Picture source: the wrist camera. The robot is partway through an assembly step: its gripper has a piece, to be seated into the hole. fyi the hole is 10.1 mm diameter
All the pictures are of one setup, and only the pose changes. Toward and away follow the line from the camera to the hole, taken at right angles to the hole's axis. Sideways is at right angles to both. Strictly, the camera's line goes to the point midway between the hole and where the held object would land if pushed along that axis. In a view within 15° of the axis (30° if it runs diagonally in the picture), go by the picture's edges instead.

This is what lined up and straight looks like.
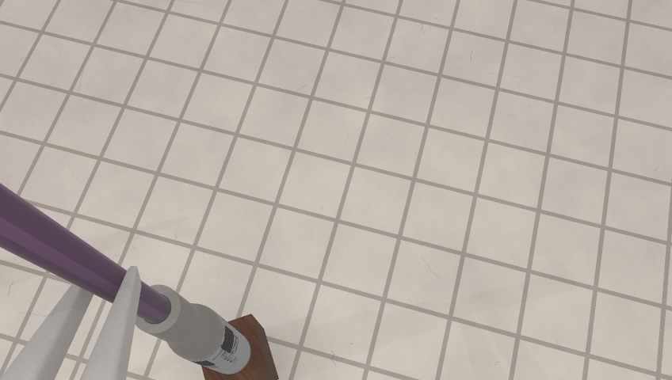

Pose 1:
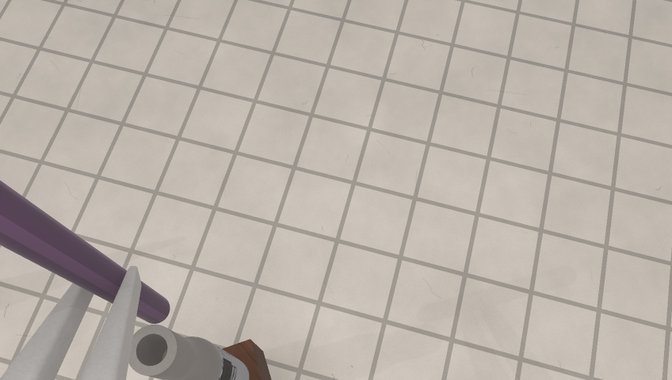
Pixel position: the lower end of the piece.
(155, 309)

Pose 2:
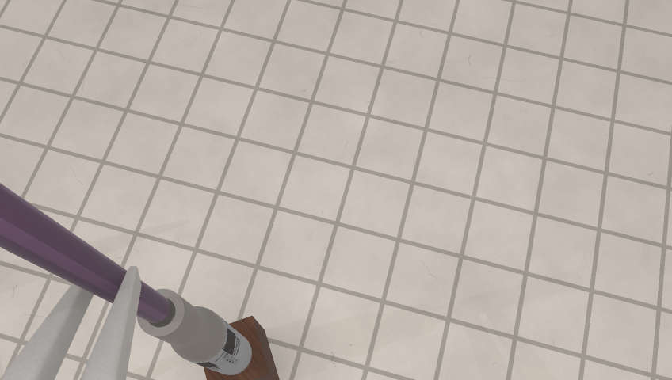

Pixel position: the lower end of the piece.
(155, 308)

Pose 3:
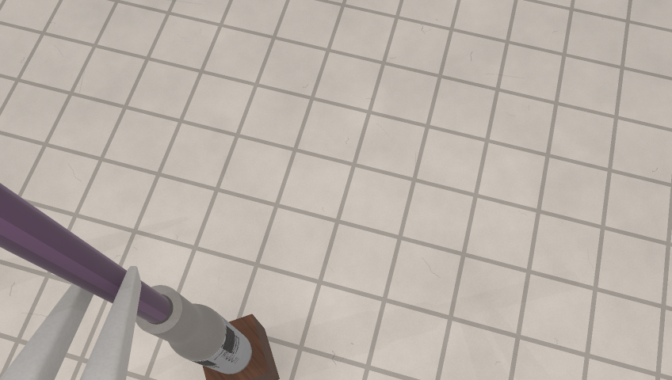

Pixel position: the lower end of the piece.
(155, 308)

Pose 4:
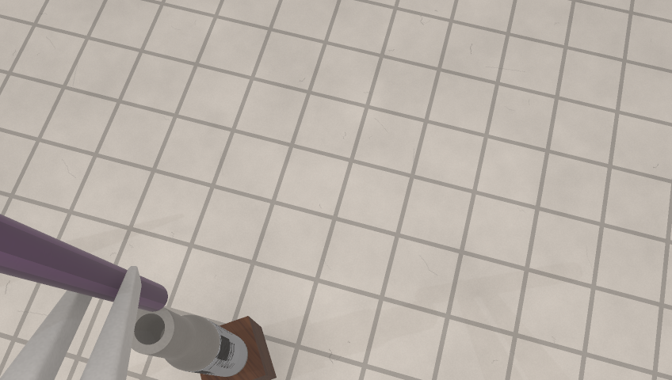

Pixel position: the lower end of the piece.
(153, 297)

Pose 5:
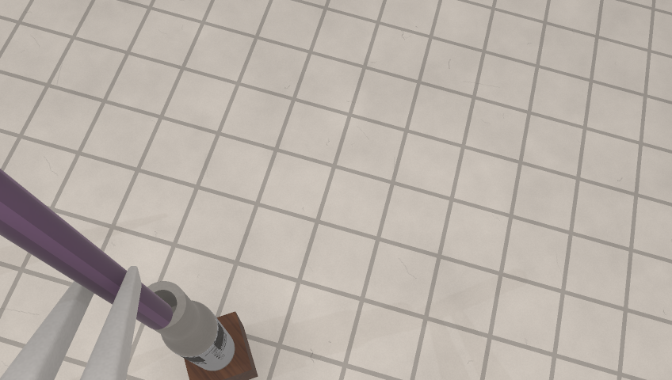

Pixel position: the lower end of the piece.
(158, 315)

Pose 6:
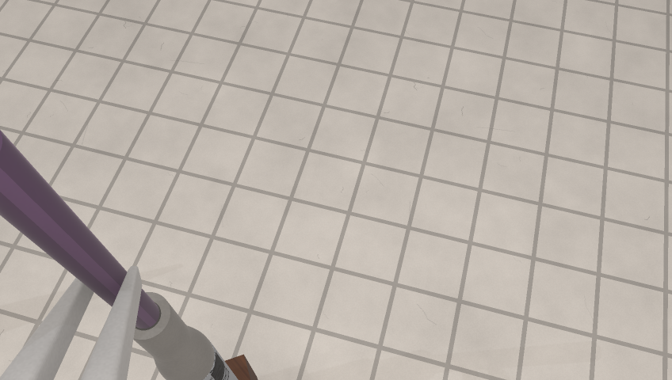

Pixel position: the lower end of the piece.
(144, 314)
